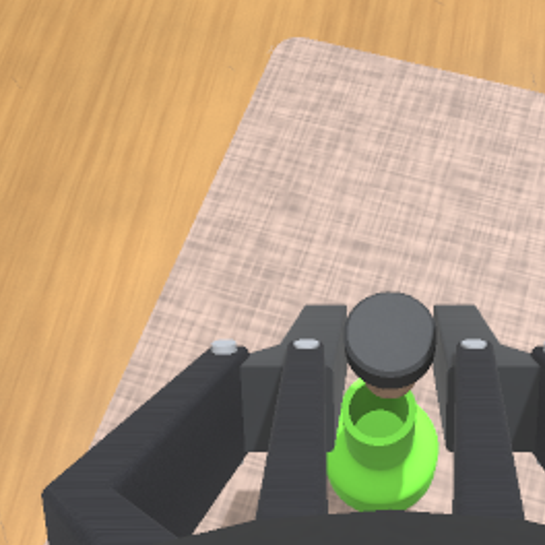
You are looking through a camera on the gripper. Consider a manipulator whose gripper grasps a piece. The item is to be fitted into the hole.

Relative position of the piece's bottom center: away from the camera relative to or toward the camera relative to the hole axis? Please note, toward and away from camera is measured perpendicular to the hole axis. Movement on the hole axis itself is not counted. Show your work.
Bottom at [390, 373], hole at [378, 409]
Gap along the axis ≈ 12.5 mm
Pushed straight in, it lands at [390, 390]
Its miss has a component of 18.6 px away from the camera
Scale that way ≈ 3.61 px/mm
Offset = 18.6 / 3.61 = 5.2 mm
Answer: Away

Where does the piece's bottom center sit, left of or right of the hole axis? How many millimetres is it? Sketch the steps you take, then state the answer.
Bottom at [390, 373], hole at [378, 409]
Gap along the axis ≈ 12.5 mm
Pushed straight in, it lands at [390, 390]
Its miss has a component of 11.7 px right
Scale that way ≈ 3.81 px/mm
Offset = 11.7 / 3.81 = 3.1 mm
Answer: Right, 3.1 mm
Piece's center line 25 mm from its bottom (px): [390, 332]
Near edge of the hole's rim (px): [379, 438]
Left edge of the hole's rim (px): [348, 409]
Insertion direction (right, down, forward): [0.00, 0.40, 0.92]
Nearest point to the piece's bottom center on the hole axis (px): [378, 392]
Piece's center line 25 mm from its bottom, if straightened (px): [390, 332]
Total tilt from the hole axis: 0°
